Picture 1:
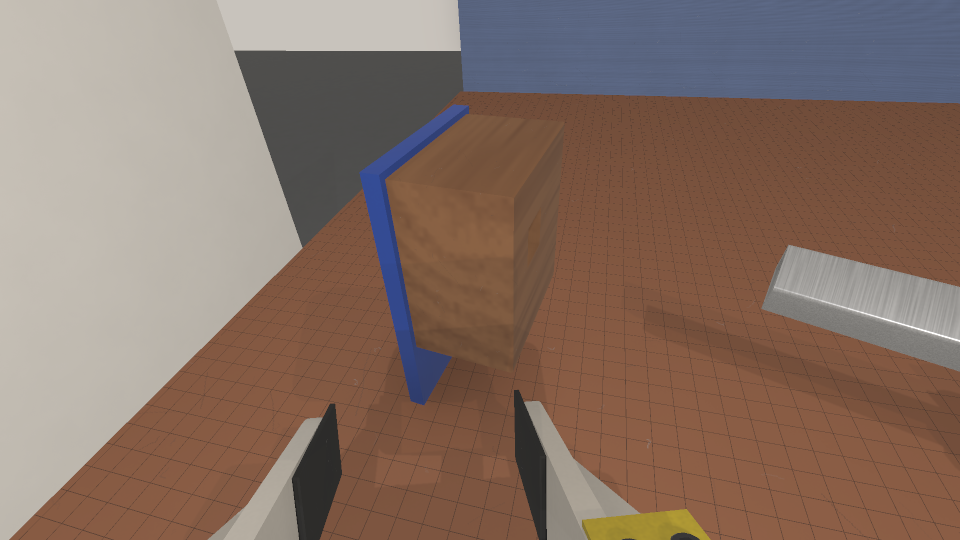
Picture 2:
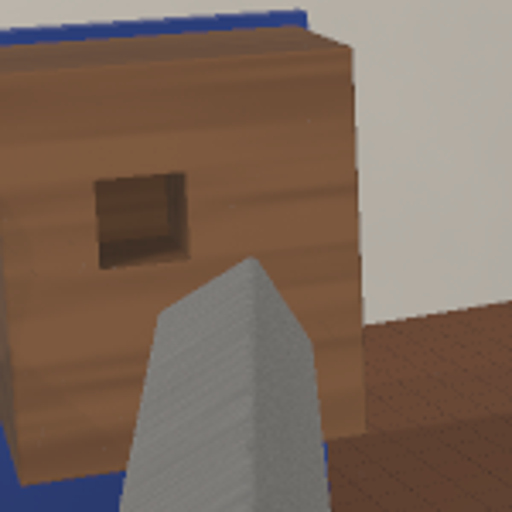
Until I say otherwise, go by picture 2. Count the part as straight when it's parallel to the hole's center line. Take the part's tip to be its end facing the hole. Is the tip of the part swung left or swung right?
It's swung right.
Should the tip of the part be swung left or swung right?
It should be swung left.
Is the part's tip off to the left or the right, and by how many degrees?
The right, 13°
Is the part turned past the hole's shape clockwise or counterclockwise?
counterclockwise
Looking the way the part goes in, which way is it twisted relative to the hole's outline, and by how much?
Counterclockwise, 29°
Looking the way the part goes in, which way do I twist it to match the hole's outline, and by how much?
Clockwise, 29°
